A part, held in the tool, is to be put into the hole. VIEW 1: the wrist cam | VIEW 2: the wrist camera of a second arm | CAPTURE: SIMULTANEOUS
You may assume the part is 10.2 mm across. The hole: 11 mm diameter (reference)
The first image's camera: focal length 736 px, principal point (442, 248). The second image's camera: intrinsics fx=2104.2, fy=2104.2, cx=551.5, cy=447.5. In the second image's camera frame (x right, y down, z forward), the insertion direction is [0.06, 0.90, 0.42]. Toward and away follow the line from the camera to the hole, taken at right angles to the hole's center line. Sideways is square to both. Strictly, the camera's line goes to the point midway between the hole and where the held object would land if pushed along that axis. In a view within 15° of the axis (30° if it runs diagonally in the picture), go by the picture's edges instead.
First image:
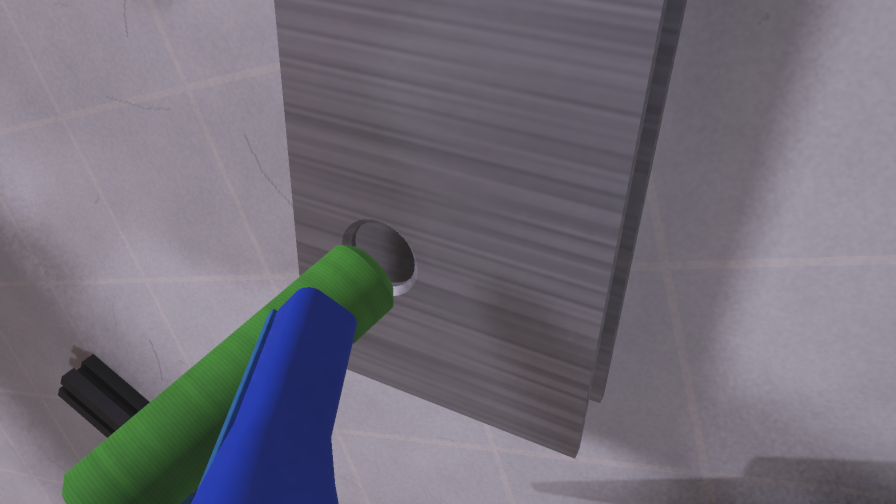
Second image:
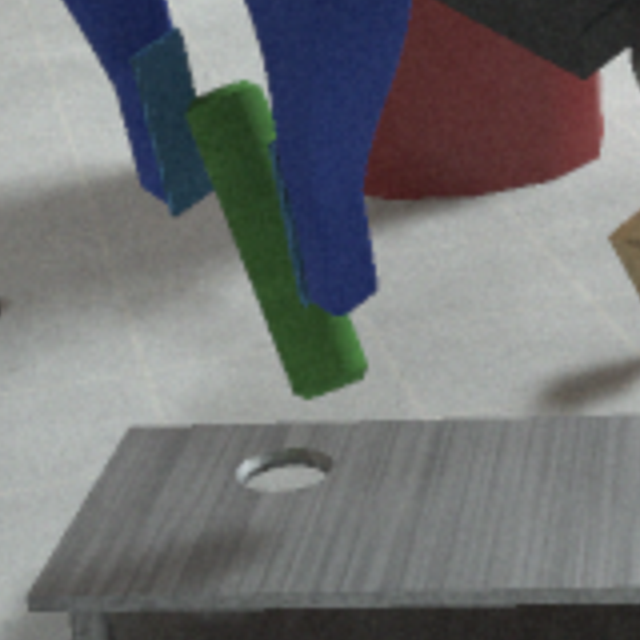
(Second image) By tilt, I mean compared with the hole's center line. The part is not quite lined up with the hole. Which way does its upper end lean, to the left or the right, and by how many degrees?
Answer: To the left, 14°
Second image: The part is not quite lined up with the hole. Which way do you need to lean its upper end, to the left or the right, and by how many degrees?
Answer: To the right, 14°
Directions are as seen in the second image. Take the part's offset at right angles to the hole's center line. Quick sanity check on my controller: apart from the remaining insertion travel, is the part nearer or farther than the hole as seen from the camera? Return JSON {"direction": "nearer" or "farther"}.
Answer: {"direction": "nearer"}
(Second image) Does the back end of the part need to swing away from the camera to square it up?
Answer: No
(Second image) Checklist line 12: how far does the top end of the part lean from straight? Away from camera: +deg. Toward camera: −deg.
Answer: 22°
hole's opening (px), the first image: (378, 258)
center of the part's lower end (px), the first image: (371, 270)
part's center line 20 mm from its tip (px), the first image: (242, 384)
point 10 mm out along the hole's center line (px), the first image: (341, 293)
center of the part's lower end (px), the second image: (334, 389)
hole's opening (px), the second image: (284, 469)
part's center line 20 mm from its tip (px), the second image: (277, 240)
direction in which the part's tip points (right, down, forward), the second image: [0.35, 0.93, 0.08]
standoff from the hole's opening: 1.48 cm
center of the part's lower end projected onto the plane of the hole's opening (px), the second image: (346, 494)
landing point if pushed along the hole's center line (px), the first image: (427, 216)
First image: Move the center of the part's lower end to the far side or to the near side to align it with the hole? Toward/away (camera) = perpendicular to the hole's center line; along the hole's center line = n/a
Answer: far side
